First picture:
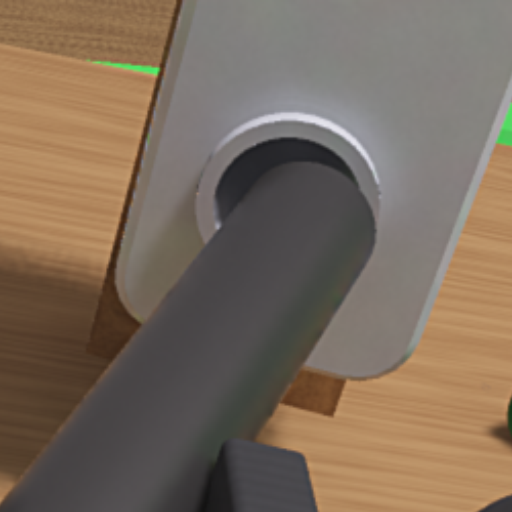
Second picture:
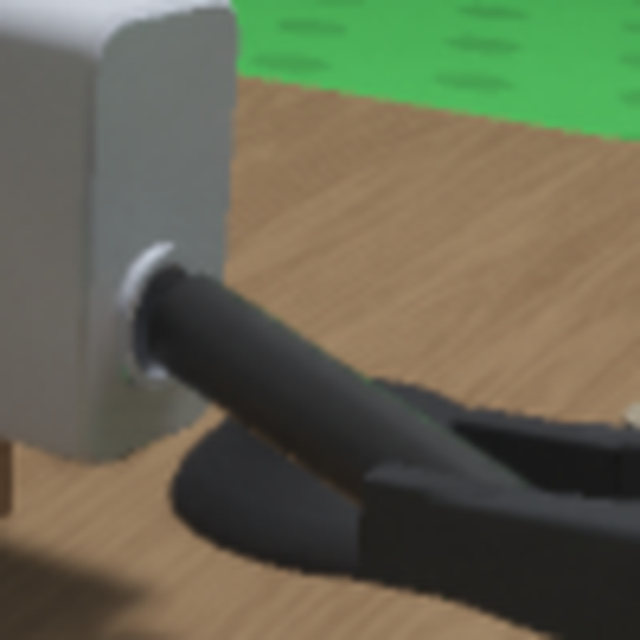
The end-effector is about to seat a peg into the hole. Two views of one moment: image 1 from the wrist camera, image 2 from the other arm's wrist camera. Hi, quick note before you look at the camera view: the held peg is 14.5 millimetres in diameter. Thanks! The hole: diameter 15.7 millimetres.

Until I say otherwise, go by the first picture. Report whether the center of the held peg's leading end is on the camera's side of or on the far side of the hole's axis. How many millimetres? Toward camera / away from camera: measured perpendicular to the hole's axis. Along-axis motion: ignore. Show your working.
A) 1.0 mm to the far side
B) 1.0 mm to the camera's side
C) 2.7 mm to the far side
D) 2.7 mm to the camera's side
The first picture: tip at (308, 225), hole at (287, 208)
The second picture: tip at (187, 323), hole at (164, 321)
Let g be the gap along the axis, d the offset away from the first picture's camera, and s the offset to the right in the first picture
s ≈ 2.3 mm
In the first picture it looks 1.8 mm out along the axis: 0.38 g + 0.92 d - 0.02 s = 1.8
In the second picture it looks 3.3 mm out along the axis: 0.84 g + 0.32 d + 0.44 s = 3.3
Solving: g = 2.3 mm, d = 1.0 mm
=> A
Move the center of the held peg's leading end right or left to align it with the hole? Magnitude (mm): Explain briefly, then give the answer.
Tip at (308, 225), hole at (287, 208)
Gap along the axis ≈ 2.3 mm
Pushed straight in, it lands at (308, 217)
Its miss has a component of 22.1 px right
Scale that way ≈ 9.52 px/mm
Offset = 22.1 / 9.52 = 2.3 mm
=> 2.3 mm left
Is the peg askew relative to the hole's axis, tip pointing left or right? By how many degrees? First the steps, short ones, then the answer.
Tip at (308, 225)
50 mm back along its center line: (124, 486)
If it were straight, that would be at (307, 473)
The difference has a component of 183.9 px left
At about 12.34 px/mm, that's 183.9 / 12.34 = 14.9 mm
Its tail end leans asin(14.9 / 50) = 17° that way, so its tip points right
=> 17° right
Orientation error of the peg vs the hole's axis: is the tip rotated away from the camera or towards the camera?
towards
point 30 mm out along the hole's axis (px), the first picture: (282, 335)
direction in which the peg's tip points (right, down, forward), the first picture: [0.41, -0.54, 0.73]
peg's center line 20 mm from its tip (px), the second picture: (277, 384)
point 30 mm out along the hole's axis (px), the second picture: (343, 371)
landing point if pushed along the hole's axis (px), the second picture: (174, 319)
